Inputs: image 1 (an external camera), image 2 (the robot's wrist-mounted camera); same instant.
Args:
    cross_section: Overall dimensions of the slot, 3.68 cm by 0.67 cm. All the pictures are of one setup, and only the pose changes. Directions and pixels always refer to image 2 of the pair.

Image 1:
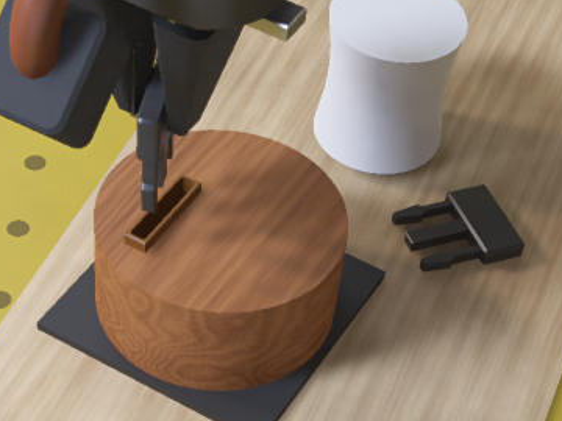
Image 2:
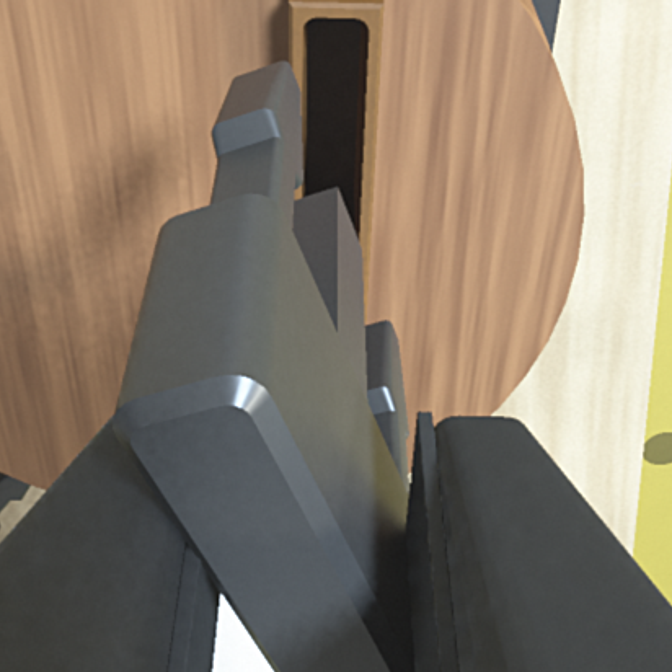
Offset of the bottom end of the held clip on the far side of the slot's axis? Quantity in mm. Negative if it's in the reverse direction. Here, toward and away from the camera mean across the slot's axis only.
-6.4
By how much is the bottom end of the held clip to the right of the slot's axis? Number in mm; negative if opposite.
-0.9
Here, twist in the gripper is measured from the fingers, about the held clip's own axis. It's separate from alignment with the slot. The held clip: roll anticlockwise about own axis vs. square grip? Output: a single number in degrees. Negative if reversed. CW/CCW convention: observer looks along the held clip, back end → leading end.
21
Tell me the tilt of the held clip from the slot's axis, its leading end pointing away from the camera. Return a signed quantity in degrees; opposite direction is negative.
0
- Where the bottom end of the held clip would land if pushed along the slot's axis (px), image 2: (324, 128)

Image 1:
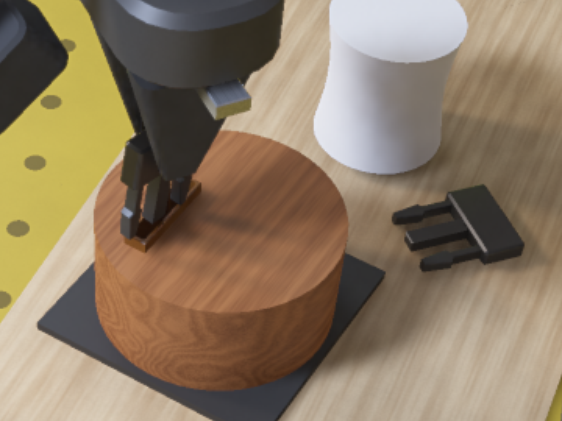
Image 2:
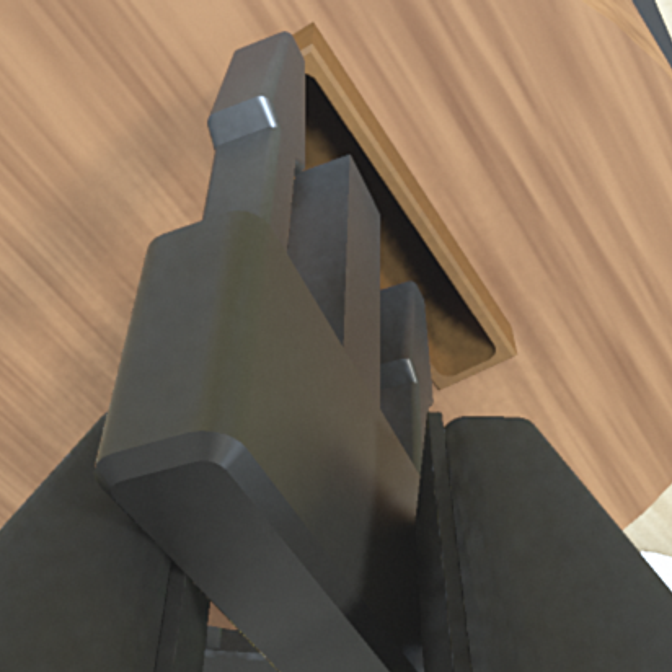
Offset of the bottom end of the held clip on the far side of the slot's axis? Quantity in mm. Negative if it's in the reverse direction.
-6.6
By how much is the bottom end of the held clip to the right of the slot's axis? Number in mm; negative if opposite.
-4.0
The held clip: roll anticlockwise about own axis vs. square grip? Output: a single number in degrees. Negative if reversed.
25
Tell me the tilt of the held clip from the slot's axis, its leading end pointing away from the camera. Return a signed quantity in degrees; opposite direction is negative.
-6
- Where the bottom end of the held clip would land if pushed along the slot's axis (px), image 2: (338, 181)

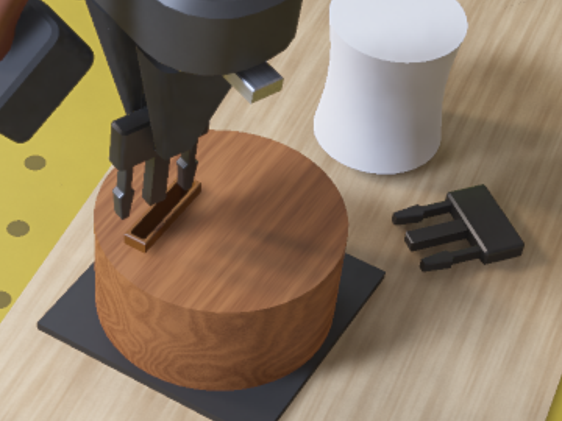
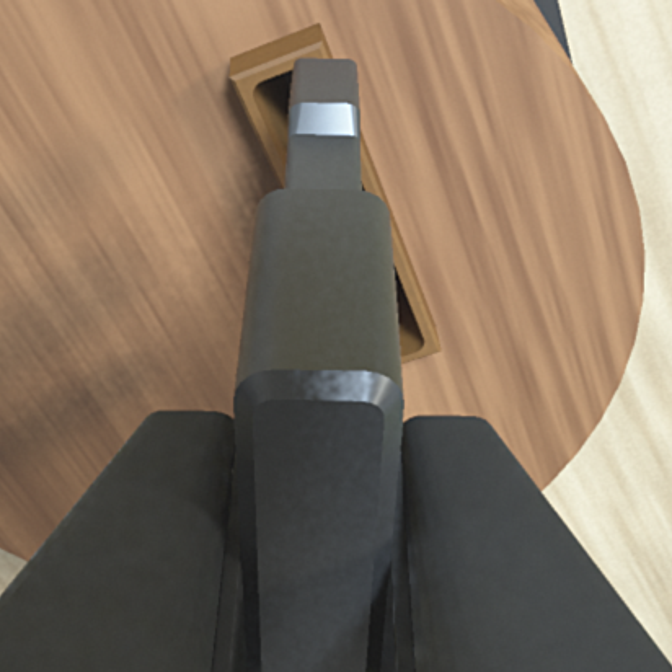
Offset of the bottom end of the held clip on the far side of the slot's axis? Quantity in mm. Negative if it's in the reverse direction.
-7.6
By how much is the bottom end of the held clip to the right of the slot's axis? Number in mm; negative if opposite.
-2.3
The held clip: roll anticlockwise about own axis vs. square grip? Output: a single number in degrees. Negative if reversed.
0
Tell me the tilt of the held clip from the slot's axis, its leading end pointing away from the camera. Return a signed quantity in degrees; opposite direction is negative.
-1
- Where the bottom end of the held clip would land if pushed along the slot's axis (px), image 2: (316, 168)

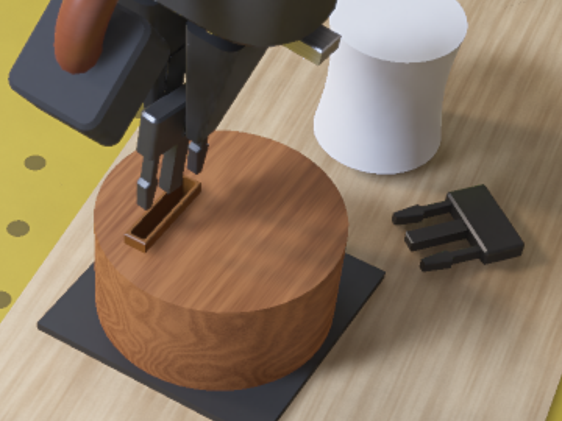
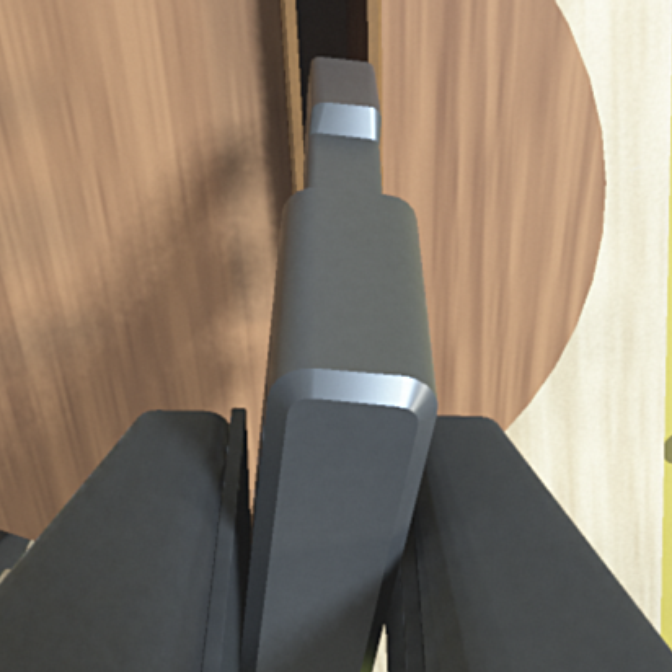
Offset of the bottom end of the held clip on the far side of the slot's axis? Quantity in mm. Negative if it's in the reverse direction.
-0.5
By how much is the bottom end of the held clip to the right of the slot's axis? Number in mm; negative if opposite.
-2.4
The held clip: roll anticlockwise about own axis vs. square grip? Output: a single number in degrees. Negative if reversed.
-5
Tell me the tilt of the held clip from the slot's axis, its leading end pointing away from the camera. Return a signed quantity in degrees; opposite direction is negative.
-3
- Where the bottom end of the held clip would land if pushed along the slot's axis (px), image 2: (313, 166)

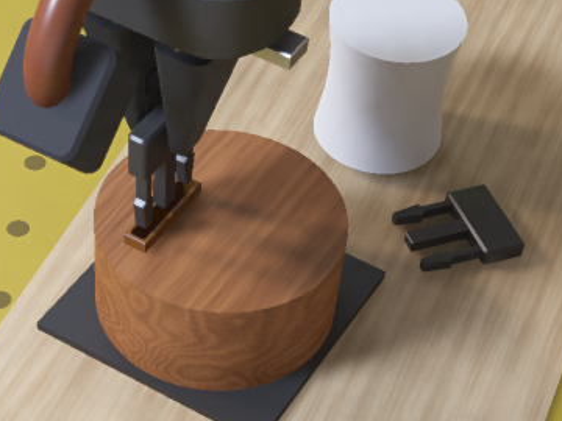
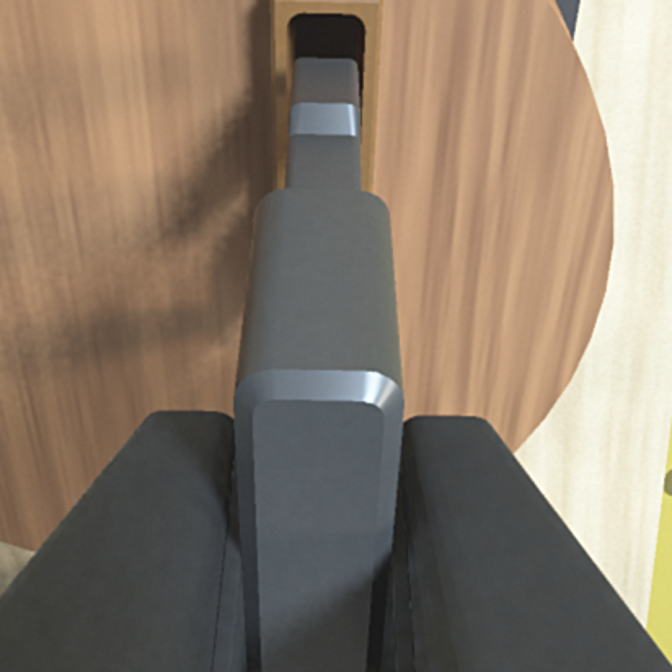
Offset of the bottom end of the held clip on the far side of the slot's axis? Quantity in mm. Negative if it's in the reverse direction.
0.0
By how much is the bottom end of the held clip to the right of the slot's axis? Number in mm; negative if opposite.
0.0
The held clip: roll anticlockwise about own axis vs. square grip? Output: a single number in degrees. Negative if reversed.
0
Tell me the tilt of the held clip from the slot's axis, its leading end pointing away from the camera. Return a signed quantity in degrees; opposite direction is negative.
0
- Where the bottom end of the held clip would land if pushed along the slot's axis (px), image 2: (322, 205)

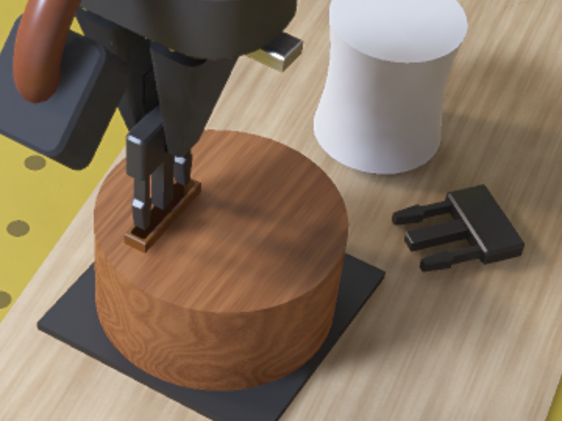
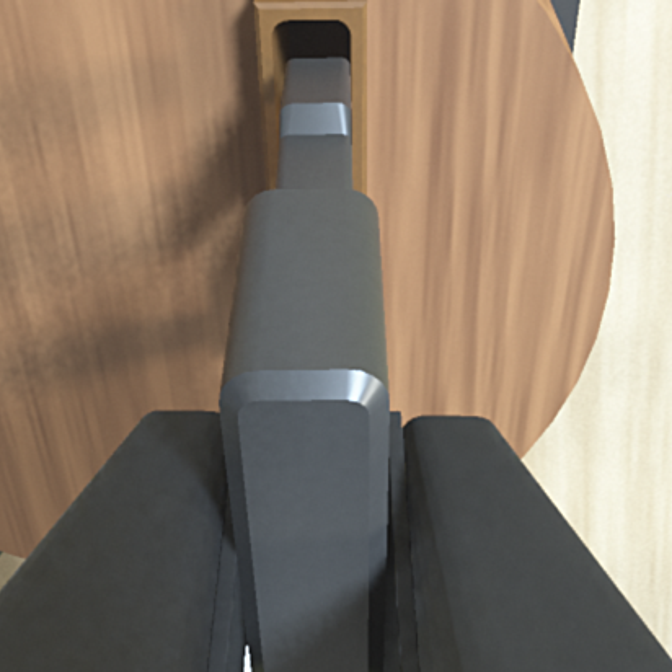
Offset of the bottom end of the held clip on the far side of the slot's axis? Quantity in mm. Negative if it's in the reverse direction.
-0.3
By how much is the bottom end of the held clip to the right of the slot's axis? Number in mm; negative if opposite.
0.5
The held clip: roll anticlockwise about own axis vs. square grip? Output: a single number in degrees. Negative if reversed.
2
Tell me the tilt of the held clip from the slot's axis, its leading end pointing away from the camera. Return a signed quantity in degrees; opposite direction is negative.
0
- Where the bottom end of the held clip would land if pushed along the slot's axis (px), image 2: (322, 209)
